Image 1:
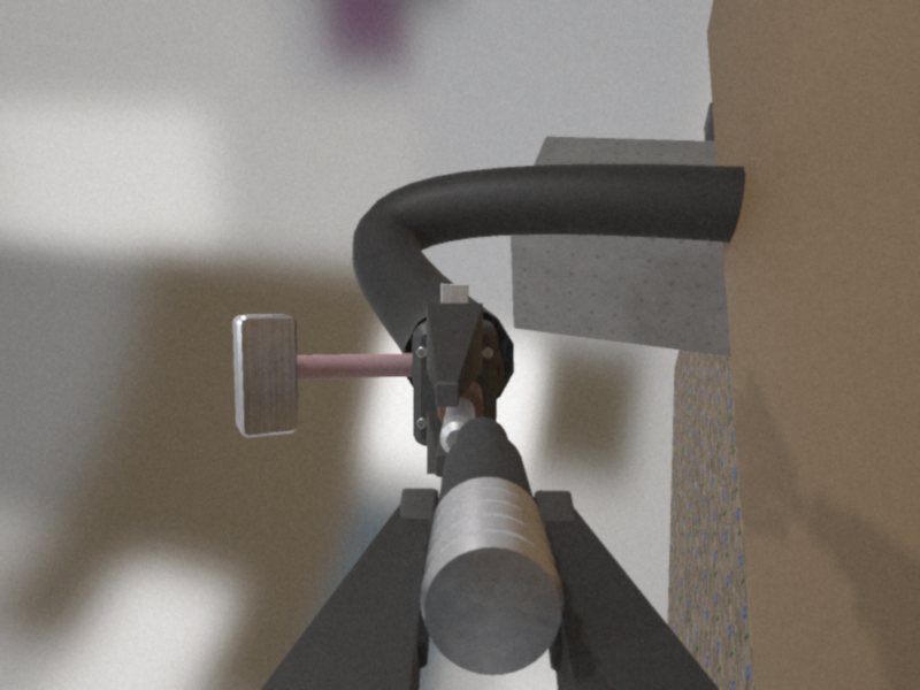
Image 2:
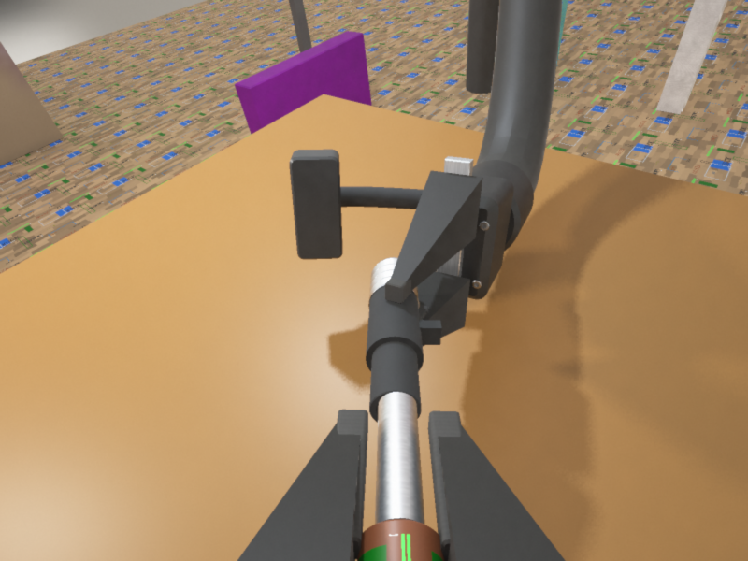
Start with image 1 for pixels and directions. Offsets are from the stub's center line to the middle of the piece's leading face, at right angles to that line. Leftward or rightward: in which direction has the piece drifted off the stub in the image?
Rightward
